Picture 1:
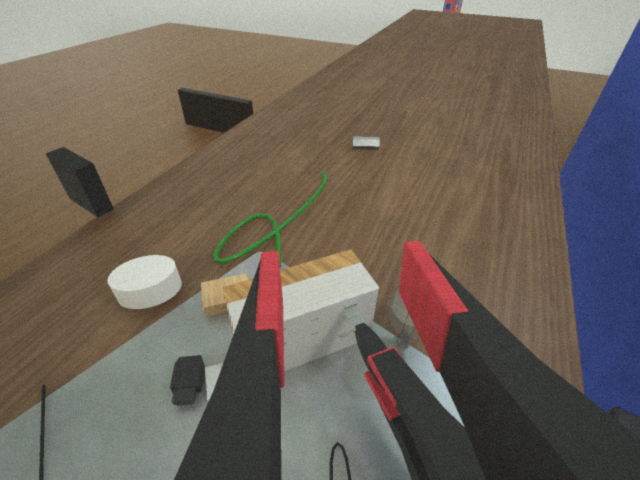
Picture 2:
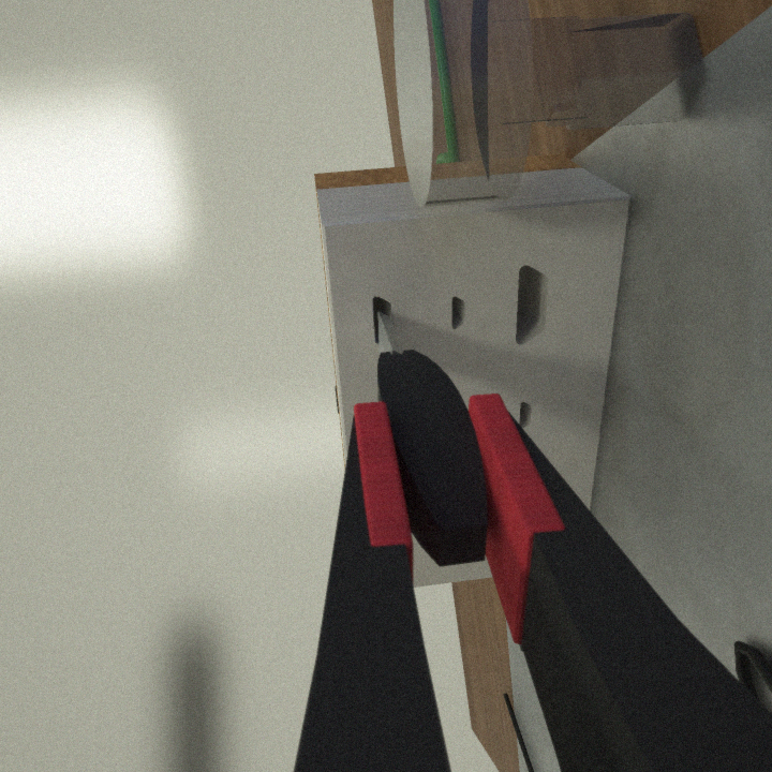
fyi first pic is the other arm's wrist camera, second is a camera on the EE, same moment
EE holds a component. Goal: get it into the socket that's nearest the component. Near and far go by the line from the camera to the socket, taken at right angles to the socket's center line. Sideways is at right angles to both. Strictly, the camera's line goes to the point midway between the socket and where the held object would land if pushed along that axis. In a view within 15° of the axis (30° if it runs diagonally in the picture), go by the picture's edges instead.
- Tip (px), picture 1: (349, 309)
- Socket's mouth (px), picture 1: (351, 307)
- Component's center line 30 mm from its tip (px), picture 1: (367, 341)
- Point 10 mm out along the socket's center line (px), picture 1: (357, 317)
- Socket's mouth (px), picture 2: (383, 320)
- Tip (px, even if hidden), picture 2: (384, 331)
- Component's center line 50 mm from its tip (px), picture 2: (432, 462)
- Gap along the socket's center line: 1.0 mm
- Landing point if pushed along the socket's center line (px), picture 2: (384, 329)
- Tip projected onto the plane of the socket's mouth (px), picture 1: (348, 308)
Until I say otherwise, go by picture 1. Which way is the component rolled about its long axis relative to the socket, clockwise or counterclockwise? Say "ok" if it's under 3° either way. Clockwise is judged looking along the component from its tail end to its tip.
ok
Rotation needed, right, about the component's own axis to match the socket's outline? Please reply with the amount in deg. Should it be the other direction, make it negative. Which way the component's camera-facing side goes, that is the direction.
-2
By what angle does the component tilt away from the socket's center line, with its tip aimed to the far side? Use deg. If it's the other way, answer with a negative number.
-2
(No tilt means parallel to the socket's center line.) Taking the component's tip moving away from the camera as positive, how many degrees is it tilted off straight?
-2°
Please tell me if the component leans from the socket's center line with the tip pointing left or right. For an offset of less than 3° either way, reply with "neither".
neither
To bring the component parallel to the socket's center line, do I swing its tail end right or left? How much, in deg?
Right, 1°
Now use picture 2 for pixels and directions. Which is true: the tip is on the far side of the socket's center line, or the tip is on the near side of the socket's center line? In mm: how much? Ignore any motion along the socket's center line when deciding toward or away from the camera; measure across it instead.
Far side, 2.3 mm
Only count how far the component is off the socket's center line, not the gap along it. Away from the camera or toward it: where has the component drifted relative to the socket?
Away from it
